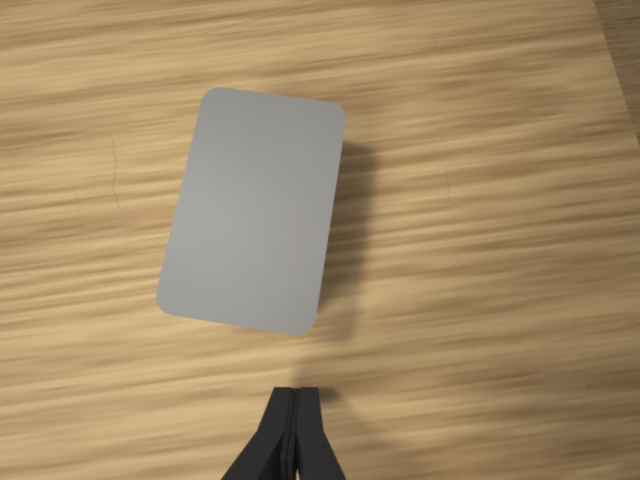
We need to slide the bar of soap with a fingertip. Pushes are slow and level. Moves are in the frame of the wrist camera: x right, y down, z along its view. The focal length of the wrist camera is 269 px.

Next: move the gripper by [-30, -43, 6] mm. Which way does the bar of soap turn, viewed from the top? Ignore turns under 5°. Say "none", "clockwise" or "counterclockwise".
clockwise

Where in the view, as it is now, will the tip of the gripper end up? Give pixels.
[223, 286]

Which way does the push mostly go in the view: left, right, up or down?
up

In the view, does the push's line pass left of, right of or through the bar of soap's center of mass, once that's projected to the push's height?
Left of it
